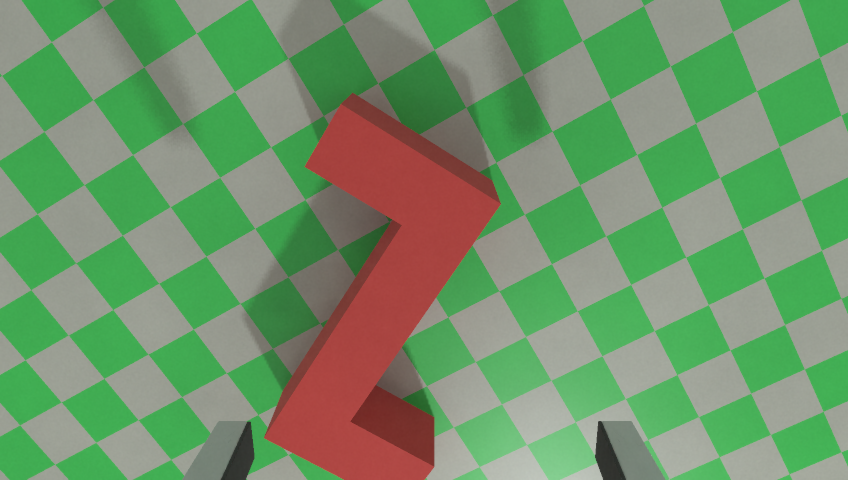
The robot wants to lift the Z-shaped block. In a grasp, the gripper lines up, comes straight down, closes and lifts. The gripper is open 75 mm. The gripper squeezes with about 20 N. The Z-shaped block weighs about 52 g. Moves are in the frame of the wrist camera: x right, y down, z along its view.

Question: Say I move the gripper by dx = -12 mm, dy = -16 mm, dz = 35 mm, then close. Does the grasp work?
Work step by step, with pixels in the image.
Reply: Open fingertips: (243, 341) and (519, 340)
Their height above the table: 15 mm
Way in: clear.
The fingers overlap it by 9 mm from their tips.
Width at the pads: 24 mm
Once gripped, the pads press on it about 5° from head-on.
Weight: about 52 g
Center of mass: (378, 309), 10 mm horizontally from the middle of where it's gripped
The pads can hold that.
Answer: Yes.
